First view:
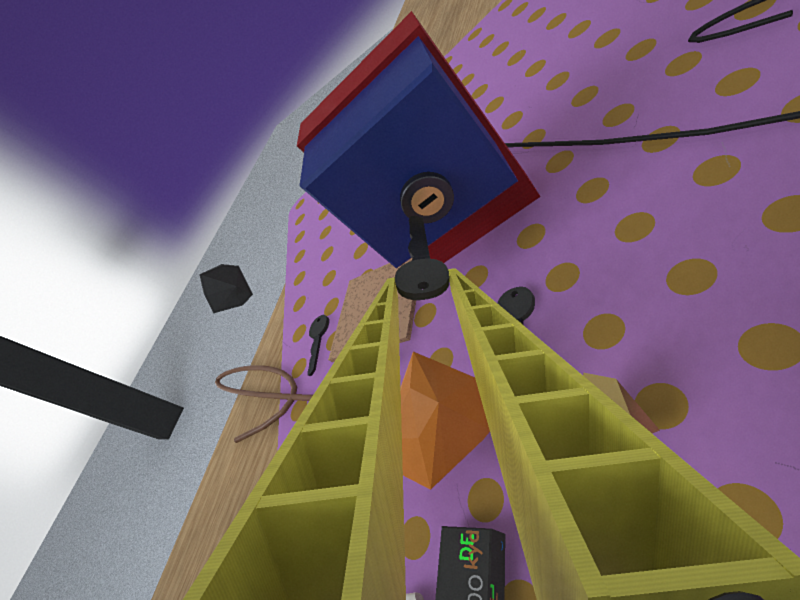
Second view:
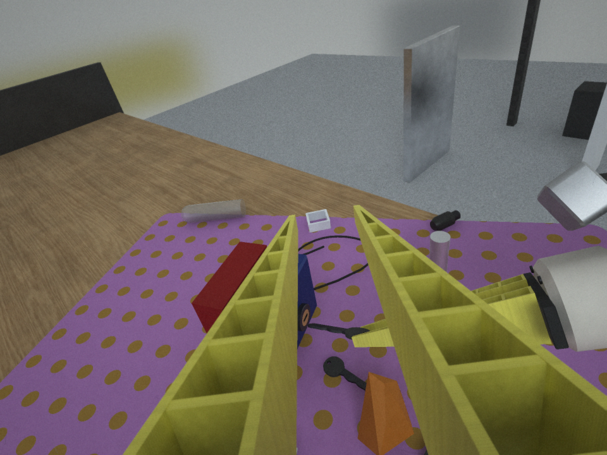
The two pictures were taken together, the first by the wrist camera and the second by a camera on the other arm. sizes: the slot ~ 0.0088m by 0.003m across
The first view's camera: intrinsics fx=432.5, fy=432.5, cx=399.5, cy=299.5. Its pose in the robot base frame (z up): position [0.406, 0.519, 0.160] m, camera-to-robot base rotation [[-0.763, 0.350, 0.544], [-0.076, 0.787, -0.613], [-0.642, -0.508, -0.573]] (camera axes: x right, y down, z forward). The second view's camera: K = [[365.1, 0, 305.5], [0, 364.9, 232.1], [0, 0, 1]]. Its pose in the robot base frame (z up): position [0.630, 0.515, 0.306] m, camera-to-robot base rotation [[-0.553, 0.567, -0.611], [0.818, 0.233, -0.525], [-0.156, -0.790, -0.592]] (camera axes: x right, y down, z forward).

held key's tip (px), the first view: (413, 218)
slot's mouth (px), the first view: (427, 201)
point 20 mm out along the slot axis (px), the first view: (434, 227)
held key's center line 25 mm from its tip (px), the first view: (418, 251)
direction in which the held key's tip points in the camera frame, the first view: [-0.05, -0.65, 0.75]
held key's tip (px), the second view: (308, 325)
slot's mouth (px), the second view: (305, 317)
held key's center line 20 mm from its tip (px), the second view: (331, 329)
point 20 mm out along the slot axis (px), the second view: (328, 322)
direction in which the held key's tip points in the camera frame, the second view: [-0.91, -0.05, 0.41]
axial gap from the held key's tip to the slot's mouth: 6.1 mm
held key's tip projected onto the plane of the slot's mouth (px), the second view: (301, 324)
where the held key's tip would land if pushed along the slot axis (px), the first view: (411, 210)

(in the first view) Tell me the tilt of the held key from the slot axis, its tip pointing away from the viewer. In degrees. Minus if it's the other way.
3.3

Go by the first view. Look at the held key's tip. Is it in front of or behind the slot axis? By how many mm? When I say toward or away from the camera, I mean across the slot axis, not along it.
2.4 mm behind

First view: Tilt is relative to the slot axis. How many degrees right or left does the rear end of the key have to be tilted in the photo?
1.7° right.

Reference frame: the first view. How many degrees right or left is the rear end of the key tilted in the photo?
1.7° left.

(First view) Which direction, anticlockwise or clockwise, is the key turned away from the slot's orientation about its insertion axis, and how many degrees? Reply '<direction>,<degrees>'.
clockwise,31.8
